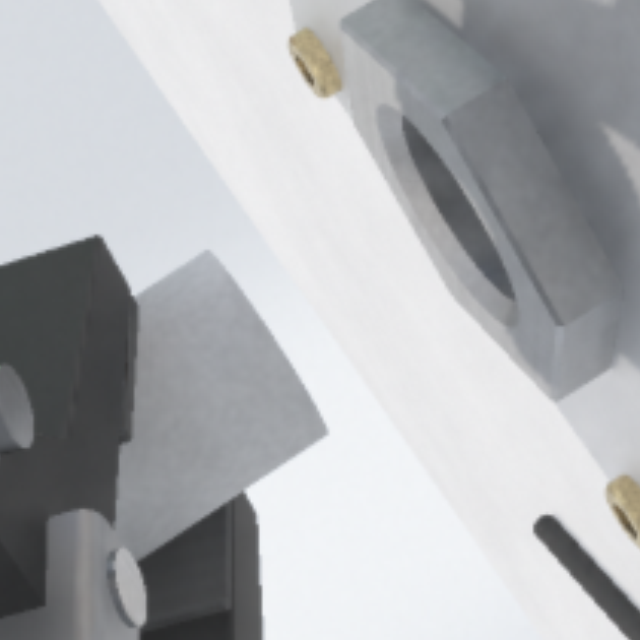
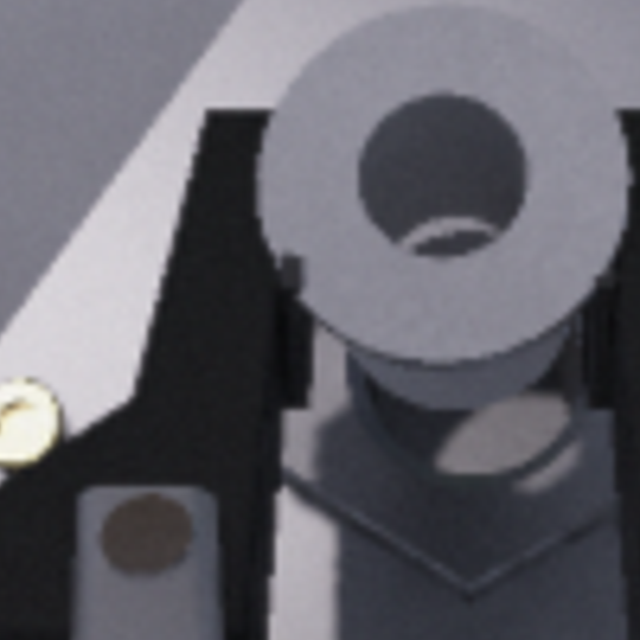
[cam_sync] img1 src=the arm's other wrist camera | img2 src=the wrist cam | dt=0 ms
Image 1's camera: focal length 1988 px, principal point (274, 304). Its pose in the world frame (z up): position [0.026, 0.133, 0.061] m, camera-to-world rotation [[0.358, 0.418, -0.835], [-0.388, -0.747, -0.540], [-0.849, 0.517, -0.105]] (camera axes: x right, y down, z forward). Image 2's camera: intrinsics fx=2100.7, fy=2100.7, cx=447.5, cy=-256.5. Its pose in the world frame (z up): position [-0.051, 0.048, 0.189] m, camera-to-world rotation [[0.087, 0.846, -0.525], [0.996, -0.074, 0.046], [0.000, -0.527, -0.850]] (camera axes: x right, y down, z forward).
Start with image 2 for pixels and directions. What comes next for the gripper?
Tilt the held insert's tail end 2 degrees right, pivoting on its leading end. Shift the held insert 1.3 mm right. Then guide it straight in.
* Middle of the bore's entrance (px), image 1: (446, 216)
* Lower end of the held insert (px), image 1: (267, 342)
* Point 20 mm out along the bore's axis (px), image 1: (214, 357)
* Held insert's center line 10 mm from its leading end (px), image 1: (152, 417)
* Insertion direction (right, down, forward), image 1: [0.85, -0.52, 0.11]
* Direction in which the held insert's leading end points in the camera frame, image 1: [0.83, -0.55, 0.09]
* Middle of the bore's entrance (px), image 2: (473, 356)
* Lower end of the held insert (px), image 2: (456, 289)
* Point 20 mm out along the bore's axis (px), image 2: (476, 271)
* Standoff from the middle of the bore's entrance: 16.0 mm
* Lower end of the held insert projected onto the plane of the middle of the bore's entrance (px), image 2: (455, 355)
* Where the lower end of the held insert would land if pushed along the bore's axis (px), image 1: (451, 229)
